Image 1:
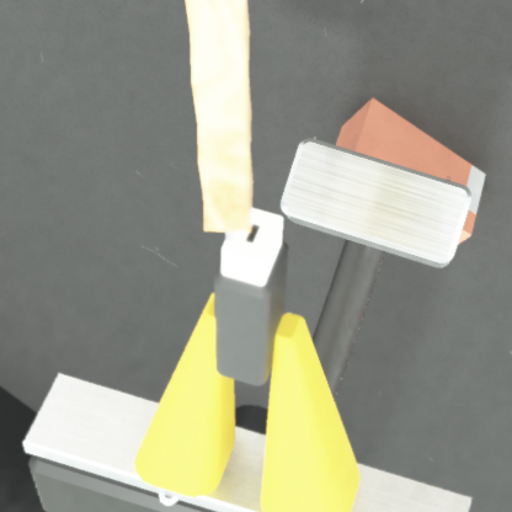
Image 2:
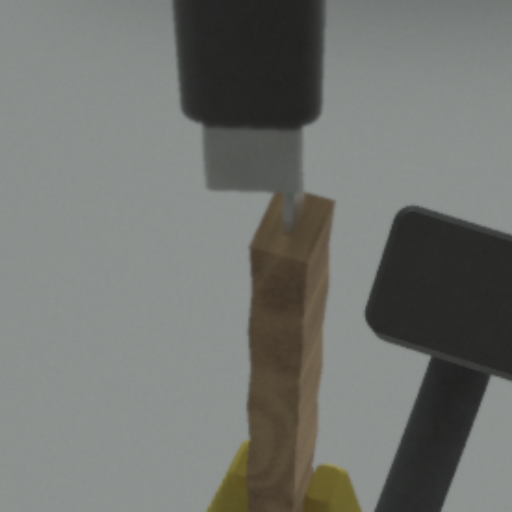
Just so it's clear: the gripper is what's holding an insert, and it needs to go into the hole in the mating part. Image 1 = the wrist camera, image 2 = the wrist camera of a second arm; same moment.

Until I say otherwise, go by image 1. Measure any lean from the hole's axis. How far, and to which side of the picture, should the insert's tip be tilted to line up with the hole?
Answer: 2.0° to the left

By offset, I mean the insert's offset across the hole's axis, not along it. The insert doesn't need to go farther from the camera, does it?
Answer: Yes, it does.

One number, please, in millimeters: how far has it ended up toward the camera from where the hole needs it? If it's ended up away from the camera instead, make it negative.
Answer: +19.1 mm

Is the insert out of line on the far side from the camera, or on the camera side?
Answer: On the camera side, 19.1 mm.

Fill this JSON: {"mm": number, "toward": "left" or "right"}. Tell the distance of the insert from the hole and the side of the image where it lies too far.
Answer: {"mm": 3.6, "toward": "left"}

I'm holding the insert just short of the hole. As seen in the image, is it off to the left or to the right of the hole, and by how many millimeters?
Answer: To the left, 3.6 mm

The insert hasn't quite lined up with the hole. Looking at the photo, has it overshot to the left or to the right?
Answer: It has overshot to the left.

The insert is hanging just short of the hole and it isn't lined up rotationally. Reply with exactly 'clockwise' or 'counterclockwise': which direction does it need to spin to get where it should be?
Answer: clockwise
